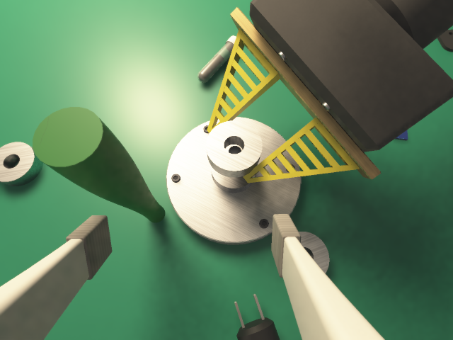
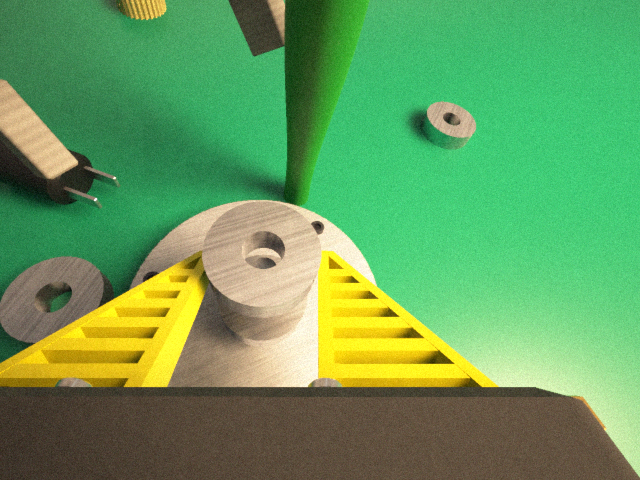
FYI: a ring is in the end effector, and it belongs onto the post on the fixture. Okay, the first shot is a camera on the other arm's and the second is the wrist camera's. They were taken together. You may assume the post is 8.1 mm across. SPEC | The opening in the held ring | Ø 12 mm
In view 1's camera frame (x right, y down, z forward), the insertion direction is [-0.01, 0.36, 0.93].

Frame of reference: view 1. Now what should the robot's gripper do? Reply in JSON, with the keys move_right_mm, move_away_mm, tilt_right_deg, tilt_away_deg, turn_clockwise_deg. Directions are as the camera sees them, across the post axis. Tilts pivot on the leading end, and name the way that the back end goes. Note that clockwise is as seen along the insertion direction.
{"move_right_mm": 0.7, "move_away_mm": 1.1, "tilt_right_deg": 0, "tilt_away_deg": 0, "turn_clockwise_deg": 0}
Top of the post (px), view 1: (234,151)
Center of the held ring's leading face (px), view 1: (233,152)
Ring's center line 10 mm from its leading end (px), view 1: (234,145)
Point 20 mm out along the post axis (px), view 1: (236,135)
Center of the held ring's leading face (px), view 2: (263,265)
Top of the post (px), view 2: (264,269)
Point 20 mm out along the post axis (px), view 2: (264,237)
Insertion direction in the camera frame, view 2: [-0.15, 0.50, 0.86]
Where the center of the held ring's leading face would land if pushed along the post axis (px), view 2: (263,265)
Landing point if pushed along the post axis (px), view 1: (233,153)
